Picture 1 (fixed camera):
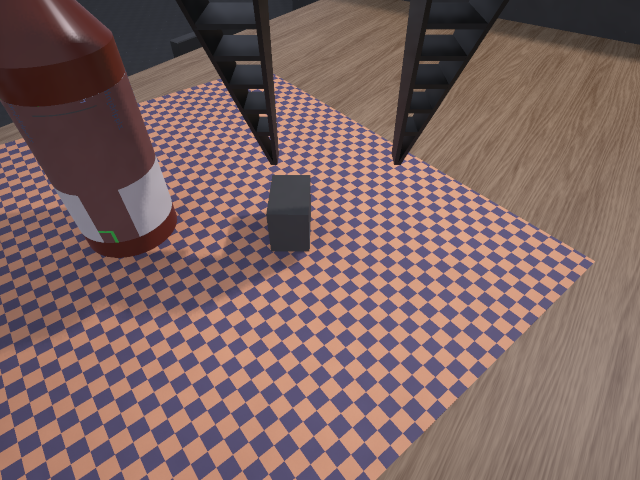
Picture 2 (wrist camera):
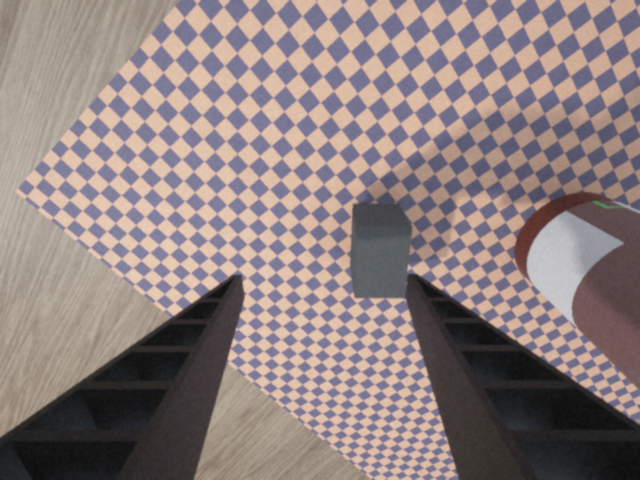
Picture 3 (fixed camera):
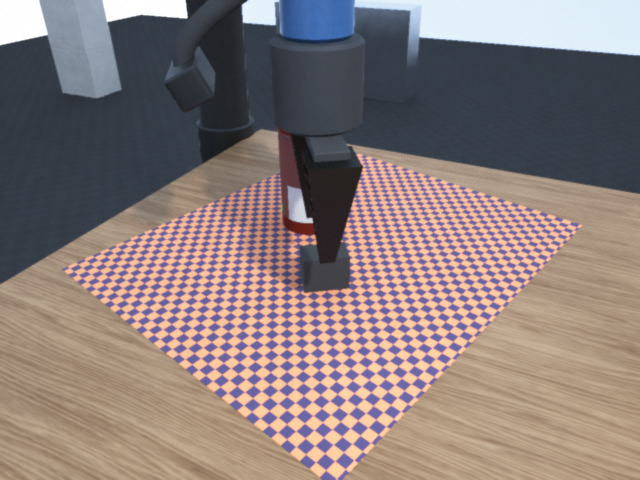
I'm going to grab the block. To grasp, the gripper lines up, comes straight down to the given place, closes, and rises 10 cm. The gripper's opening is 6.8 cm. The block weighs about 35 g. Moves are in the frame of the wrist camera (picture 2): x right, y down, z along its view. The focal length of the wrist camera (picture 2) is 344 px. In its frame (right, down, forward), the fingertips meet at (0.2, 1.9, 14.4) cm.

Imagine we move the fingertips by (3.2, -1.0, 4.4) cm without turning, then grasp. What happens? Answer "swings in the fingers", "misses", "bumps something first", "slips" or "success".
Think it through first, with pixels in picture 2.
Open fingertips: (320, 257) and (445, 257)
Their height above the table: 2.4 cm
Way in: clear.
The fingers overlap it by 1.1 cm from their tips.
Width at the pads: 2.6 cm
Once gripped, the pads press on it head-on.
Weight: about 35 g
Center of mass: (377, 249), 0.1 cm horizontally from the middle of where it's gripped
The pads can hold that.
Answer: success
